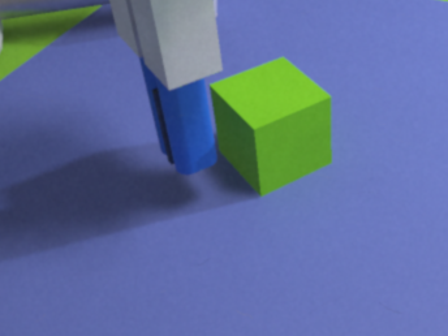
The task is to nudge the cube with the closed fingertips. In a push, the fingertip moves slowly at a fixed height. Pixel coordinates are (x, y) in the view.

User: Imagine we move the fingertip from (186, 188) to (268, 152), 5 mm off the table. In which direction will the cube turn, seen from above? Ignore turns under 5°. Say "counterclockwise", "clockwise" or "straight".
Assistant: straight
